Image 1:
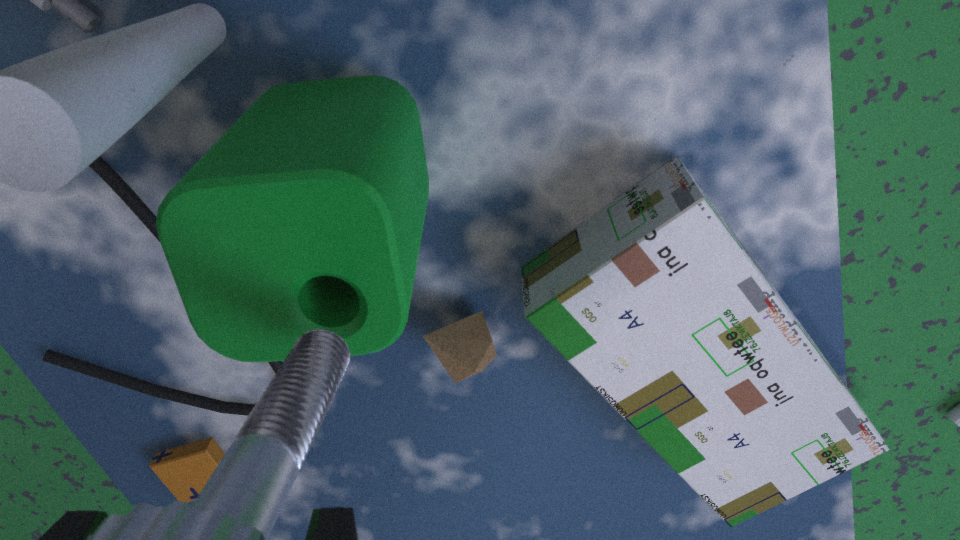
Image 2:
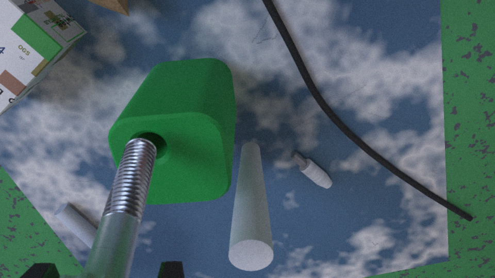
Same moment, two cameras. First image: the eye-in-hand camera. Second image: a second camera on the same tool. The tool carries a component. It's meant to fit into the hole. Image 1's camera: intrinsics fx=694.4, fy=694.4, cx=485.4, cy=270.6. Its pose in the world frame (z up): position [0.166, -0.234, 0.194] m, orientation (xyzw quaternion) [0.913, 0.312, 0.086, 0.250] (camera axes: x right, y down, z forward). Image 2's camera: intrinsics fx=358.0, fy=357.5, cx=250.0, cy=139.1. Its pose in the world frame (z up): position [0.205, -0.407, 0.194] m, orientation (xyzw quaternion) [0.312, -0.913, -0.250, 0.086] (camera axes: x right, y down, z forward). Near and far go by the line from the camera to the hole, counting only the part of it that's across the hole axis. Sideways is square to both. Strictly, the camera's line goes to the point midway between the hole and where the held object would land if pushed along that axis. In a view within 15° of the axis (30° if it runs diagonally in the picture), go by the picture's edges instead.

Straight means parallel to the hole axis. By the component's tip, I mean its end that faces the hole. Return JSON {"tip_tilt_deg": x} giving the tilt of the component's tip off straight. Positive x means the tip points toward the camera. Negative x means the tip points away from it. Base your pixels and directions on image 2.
{"tip_tilt_deg": 5}
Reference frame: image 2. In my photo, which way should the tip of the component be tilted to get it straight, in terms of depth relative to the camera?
Away from the camera
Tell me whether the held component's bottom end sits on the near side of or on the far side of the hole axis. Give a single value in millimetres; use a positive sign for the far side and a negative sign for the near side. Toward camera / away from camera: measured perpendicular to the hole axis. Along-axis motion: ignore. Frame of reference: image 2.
-4.5
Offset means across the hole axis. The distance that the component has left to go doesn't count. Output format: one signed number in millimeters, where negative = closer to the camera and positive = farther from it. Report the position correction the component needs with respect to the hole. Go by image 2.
4.5
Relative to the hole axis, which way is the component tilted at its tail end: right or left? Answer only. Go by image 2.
Right
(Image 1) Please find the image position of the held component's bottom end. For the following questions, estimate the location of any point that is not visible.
[323, 352]
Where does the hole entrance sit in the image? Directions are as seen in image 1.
[327, 307]
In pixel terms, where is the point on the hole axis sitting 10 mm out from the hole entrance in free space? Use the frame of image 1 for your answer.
[317, 334]
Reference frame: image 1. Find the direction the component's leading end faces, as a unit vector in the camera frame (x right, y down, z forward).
[0.06, -0.39, 0.92]
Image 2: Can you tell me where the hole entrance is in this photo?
[149, 148]
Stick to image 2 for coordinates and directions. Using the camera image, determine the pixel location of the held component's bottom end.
[141, 149]
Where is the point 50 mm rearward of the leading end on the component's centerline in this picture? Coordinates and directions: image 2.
[108, 266]
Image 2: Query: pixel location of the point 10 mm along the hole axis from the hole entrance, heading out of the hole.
[143, 162]
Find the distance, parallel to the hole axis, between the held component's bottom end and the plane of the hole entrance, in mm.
9.0 mm
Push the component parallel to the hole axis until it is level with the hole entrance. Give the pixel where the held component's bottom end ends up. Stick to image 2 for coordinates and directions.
[147, 137]
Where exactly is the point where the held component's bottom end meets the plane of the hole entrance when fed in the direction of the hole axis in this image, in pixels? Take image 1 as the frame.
[331, 327]
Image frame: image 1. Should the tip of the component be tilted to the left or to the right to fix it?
The tip should be tilted to the left.
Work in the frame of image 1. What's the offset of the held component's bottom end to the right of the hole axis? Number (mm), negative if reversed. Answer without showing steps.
2.3
